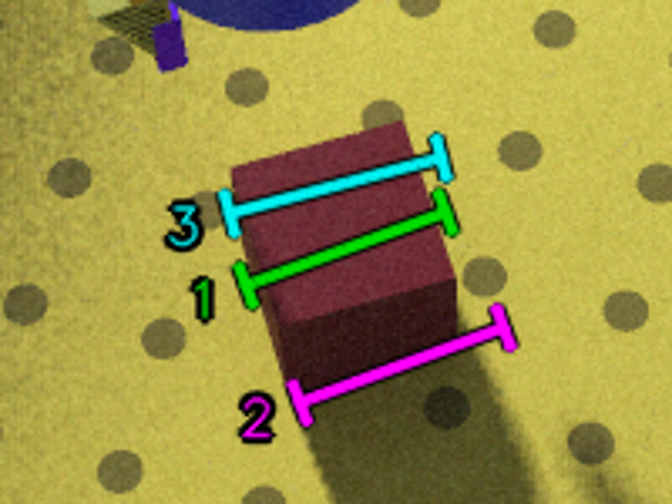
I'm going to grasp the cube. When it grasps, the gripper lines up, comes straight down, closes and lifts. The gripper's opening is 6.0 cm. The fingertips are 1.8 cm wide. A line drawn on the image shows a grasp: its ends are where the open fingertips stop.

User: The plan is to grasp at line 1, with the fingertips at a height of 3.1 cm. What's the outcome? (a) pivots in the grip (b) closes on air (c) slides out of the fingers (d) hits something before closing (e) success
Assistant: e
